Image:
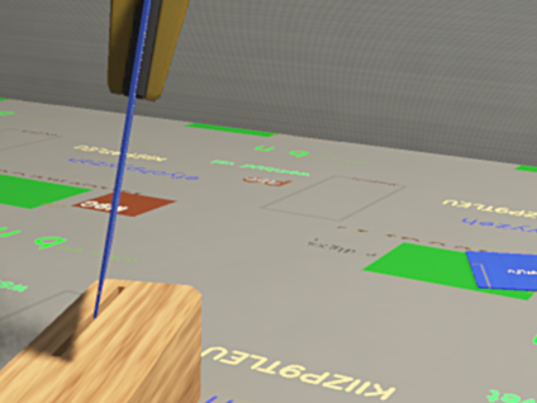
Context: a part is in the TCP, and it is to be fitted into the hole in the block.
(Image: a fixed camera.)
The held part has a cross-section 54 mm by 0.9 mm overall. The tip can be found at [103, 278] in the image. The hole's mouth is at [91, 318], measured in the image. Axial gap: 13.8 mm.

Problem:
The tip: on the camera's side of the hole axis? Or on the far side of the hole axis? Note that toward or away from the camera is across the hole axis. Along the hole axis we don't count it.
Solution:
camera's side
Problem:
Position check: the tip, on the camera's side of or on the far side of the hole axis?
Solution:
camera's side
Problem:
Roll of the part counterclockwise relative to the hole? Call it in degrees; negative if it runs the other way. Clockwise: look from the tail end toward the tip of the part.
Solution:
14.1
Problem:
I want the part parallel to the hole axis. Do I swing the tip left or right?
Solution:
right
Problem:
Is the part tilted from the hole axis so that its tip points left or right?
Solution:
left
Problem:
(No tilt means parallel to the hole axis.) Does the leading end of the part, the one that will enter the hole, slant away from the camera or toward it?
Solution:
away
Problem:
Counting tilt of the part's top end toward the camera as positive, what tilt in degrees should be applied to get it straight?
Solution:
-3.6°
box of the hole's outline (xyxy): [50, 286, 126, 357]
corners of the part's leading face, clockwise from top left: [108, 246], [111, 247], [96, 316], [93, 316]
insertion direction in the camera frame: [-0.04, 0.94, 0.34]
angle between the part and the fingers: 17.6°
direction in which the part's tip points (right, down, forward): [-0.22, 0.91, 0.35]
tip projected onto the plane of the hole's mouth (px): [104, 327]
